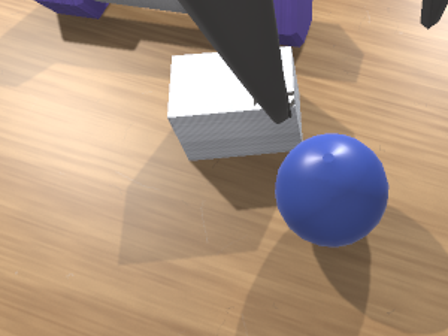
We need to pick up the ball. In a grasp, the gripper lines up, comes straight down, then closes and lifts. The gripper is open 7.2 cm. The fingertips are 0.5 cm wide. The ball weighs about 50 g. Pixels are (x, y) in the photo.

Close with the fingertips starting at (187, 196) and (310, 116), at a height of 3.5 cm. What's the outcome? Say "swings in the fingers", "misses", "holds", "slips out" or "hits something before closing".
misses
